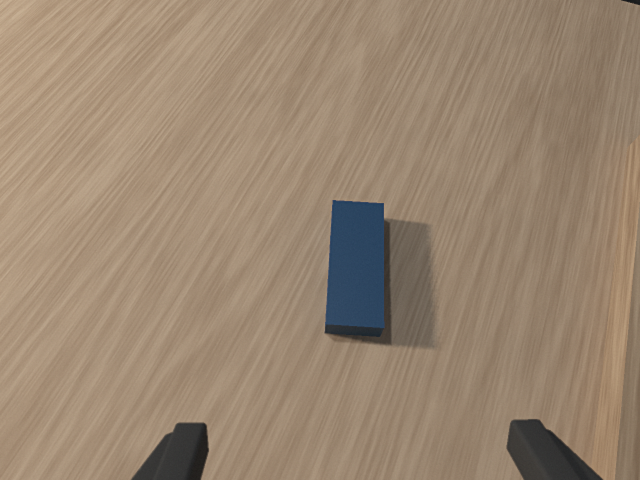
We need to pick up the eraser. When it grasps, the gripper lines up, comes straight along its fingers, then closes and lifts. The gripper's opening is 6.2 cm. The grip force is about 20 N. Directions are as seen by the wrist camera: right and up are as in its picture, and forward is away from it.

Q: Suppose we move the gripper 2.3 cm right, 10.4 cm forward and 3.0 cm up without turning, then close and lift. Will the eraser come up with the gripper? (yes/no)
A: yes

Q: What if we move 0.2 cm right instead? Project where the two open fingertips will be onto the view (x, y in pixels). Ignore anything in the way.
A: [217, 436] and [516, 433]

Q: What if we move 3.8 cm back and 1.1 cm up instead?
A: [135, 474] and [627, 468]

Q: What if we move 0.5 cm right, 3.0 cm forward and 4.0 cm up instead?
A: [253, 243] and [481, 242]

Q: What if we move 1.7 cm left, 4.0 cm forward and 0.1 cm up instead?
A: [184, 374] and [395, 372]

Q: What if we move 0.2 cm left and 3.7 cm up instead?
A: [197, 257] and [496, 257]

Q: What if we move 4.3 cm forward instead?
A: [242, 376] and [450, 374]
